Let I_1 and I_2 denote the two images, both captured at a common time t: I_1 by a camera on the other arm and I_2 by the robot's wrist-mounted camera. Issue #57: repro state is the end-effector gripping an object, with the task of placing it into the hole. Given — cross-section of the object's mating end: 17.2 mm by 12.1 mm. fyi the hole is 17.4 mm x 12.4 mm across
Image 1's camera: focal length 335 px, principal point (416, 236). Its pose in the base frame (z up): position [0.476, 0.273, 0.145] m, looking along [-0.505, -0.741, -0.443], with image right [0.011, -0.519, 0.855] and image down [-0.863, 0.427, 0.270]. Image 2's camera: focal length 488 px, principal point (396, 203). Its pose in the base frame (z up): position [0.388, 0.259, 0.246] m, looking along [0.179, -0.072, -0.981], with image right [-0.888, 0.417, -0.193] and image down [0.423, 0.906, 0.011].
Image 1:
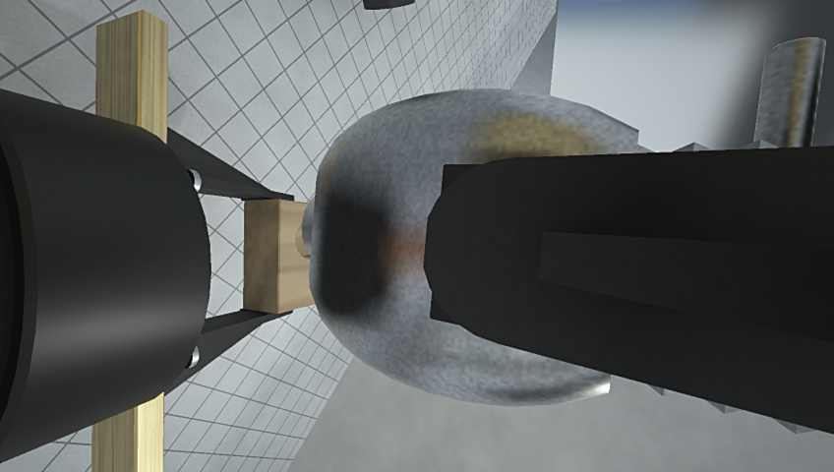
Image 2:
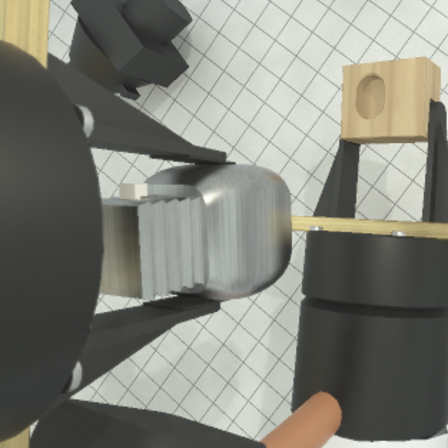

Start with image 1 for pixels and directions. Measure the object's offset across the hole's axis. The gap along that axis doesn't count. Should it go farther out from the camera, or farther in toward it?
Farther out from the camera, 48 mm.
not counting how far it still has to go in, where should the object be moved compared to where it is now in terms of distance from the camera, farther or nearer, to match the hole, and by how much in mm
farther, 48 mm
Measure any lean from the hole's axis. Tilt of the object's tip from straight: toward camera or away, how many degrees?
Away, 6.1°
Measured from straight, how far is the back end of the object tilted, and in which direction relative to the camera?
6.1°, toward the camera
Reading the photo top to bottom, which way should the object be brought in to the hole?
Toward the bottom
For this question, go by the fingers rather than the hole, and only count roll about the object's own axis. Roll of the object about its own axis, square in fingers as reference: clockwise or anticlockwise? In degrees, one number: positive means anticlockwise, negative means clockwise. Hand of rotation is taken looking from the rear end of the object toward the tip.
+0.3
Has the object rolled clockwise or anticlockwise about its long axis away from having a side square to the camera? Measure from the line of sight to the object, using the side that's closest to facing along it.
anticlockwise
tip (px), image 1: (342, 226)
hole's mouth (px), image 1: (315, 239)
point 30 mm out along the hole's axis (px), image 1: (388, 240)
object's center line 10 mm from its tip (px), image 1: (391, 232)
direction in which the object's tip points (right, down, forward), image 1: [-0.85, -0.10, 0.52]
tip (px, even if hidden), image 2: (273, 219)
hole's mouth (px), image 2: (368, 96)
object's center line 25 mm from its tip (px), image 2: (214, 230)
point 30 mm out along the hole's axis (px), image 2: (324, 76)
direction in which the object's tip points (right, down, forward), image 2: [0.36, -0.08, 0.93]
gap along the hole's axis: 49 mm
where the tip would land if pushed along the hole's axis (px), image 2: (357, 218)
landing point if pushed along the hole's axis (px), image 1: (167, 226)
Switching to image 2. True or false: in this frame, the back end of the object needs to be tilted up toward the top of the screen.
True
